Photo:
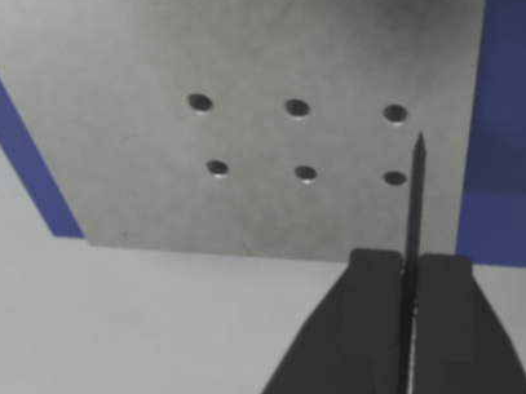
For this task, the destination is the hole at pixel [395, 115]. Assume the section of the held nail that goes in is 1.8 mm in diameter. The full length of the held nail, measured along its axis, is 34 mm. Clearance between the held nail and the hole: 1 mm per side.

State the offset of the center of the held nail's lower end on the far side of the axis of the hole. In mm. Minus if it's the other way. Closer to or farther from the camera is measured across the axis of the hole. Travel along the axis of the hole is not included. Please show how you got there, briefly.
Leading end at [421, 131], hole at [395, 115]
Gap along the axis ≈ 7.9 mm
Pushed straight in, it lands at [423, 91]
Its miss has a component of 26.1 px closer to the camera
Scale that way ≈ 4.96 px/mm
Offset = 26.1 / 4.96 = 5.3 mm
Final answer: -5.3
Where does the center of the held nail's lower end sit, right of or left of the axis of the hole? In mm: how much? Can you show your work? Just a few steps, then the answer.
Leading end at [421, 131], hole at [395, 115]
Gap along the axis ≈ 7.9 mm
Pushed straight in, it lands at [423, 91]
Its miss has a component of 26.0 px right
Scale that way ≈ 6.79 px/mm
Offset = 26.0 / 6.79 = 3.8 mm
Final answer: right, 3.8 mm
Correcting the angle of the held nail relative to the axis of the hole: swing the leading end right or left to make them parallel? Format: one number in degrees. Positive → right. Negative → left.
0
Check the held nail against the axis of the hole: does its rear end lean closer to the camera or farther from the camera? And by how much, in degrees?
farther, 33°
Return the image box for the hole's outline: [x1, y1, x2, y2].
[382, 106, 407, 124]
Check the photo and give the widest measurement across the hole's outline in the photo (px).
25 px
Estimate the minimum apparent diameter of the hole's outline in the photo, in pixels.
18 px
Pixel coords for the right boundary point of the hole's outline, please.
[407, 116]
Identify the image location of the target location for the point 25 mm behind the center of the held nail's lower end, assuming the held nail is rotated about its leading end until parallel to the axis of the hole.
[410, 315]
